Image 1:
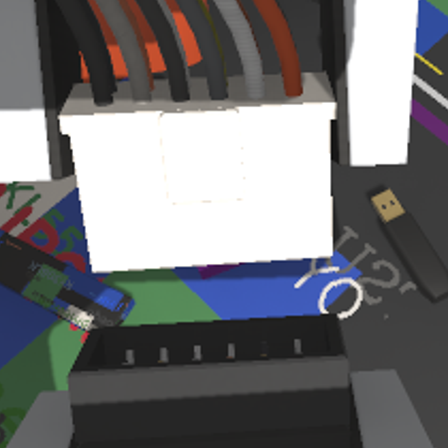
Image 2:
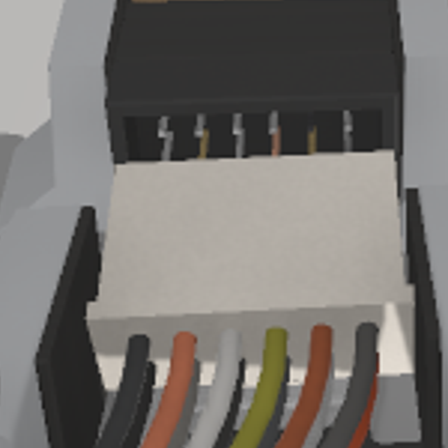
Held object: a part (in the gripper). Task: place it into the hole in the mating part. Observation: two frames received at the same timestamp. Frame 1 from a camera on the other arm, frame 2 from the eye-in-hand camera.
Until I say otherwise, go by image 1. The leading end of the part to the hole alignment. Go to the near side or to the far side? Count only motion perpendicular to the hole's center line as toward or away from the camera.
near side
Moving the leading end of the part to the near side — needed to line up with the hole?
yes
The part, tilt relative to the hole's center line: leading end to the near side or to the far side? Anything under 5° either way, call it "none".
far side
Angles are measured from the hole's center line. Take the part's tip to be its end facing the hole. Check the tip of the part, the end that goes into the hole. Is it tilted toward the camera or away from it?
Away from it
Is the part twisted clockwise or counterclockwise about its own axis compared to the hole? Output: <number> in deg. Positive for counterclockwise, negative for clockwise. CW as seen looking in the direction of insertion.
+1
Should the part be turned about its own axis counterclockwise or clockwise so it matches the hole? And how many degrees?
1° clockwise
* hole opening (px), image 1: (212, 340)
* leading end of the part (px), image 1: (214, 244)
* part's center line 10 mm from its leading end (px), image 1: (207, 169)
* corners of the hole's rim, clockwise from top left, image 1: (102, 331), (324, 317), (330, 351), (86, 366)
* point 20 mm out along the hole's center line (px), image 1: (199, 182)
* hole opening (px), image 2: (255, 154)
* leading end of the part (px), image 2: (259, 190)
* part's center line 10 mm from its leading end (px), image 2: (257, 266)
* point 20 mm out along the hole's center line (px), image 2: (249, 271)
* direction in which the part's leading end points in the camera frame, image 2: [-0.06, -0.68, 0.73]
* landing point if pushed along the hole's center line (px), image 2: (262, 129)
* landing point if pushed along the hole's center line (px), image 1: (221, 330)
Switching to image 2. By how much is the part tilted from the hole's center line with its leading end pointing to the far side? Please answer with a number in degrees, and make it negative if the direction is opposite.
-11
